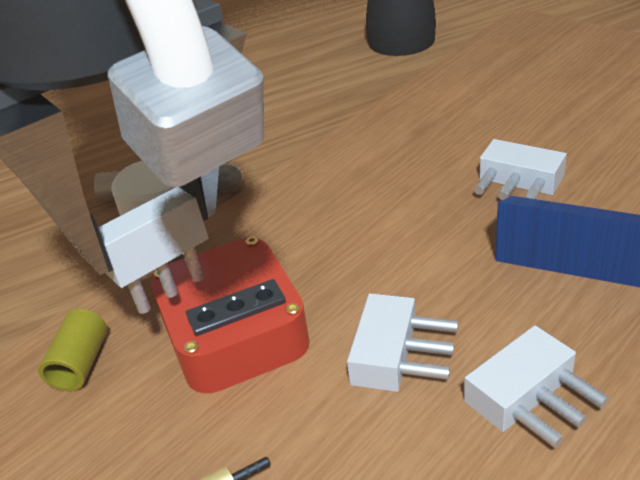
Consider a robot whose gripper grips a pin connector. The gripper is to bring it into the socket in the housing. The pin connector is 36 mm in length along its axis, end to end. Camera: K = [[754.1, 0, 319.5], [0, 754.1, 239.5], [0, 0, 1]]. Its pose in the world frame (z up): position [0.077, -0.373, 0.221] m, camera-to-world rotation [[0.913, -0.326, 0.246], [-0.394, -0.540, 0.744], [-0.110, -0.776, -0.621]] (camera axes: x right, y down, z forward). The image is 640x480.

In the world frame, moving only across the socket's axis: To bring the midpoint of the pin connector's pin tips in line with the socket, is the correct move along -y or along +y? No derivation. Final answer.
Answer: -y
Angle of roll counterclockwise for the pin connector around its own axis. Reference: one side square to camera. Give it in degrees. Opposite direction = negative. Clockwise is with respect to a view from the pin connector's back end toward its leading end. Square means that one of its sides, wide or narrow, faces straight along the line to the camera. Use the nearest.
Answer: 17.4
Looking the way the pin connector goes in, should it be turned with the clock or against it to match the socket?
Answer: With it
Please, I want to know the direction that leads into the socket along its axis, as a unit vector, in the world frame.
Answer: [0.00, 0.00, -1.00]
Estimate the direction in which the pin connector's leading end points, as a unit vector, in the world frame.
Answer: [0.03, -0.08, -1.00]
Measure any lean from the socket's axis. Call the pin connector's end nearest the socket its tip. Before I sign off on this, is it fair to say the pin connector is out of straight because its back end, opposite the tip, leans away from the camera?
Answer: Yes
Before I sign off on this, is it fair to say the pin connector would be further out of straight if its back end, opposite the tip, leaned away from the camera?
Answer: Yes
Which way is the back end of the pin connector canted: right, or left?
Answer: It's canted left.
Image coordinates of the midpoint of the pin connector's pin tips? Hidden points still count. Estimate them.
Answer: [171, 293]
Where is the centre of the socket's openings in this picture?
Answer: [235, 303]
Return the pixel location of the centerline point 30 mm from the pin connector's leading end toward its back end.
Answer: [148, 229]
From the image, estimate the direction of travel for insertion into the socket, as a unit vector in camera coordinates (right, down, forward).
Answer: [0.11, 0.78, 0.62]
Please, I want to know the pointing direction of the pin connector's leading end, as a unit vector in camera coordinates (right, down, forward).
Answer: [0.17, 0.81, 0.56]
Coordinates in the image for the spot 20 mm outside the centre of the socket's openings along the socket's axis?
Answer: [225, 264]
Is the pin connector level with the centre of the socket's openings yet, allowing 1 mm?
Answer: No
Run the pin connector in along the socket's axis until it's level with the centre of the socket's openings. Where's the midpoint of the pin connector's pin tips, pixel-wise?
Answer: [176, 309]
